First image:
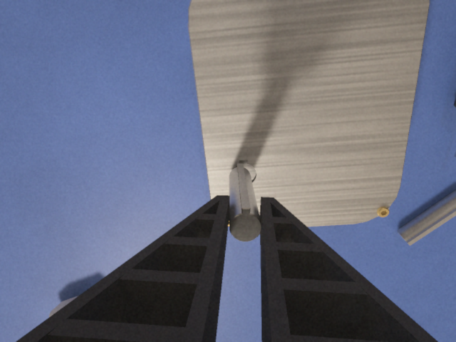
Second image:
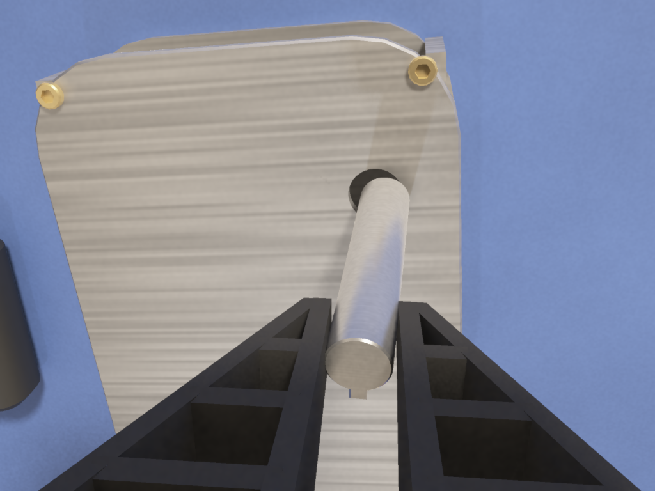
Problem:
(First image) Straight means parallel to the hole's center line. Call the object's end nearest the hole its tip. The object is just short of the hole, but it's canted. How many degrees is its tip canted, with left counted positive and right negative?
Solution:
+2°

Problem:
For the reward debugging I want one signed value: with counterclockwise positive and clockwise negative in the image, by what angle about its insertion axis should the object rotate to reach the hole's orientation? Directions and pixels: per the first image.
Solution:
5°

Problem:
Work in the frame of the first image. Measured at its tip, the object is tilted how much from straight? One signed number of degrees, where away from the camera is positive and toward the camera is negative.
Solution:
+7°

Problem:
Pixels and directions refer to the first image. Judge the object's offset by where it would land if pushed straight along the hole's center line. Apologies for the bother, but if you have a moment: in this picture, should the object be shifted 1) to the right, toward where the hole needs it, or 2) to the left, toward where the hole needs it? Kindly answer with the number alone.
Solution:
1

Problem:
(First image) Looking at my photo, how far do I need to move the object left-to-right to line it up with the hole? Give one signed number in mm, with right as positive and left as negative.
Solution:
+1.6 mm

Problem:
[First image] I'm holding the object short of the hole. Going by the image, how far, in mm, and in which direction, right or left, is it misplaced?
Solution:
1.6 mm, left
